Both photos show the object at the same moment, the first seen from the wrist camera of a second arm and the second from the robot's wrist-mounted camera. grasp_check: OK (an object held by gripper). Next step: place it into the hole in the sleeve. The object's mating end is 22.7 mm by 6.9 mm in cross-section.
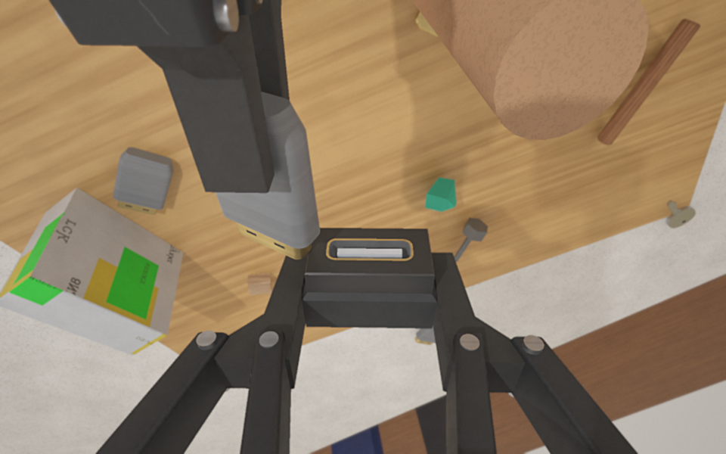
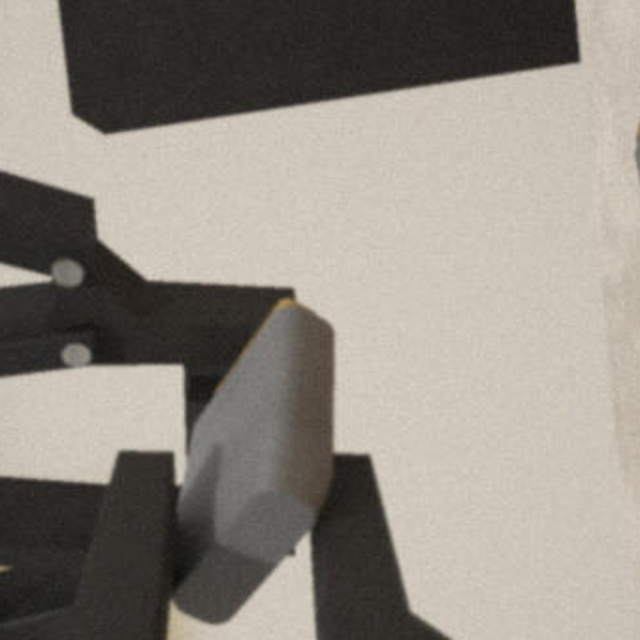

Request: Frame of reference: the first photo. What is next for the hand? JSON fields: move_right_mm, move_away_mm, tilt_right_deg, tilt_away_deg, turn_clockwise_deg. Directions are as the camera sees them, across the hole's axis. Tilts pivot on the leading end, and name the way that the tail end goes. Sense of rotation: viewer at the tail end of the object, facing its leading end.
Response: {"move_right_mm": 26.3, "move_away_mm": -7.2, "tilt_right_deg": 1, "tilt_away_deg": 2, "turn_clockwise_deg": -29}
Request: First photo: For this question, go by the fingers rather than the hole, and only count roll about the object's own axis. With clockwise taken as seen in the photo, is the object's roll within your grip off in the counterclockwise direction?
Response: No
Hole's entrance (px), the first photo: [369, 249]
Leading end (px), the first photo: [275, 239]
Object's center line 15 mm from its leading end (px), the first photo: [265, 199]
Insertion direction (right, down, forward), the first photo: [0.00, 0.74, 0.67]
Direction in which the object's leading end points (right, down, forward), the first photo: [0.02, 0.71, 0.70]
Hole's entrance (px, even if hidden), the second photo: [244, 485]
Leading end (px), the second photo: [264, 358]
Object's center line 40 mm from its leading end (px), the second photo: [243, 540]
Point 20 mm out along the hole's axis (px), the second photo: [240, 572]
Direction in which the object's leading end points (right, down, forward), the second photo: [0.08, -0.58, 0.81]
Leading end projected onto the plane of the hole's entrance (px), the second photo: [264, 355]
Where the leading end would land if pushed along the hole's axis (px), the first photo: [275, 241]
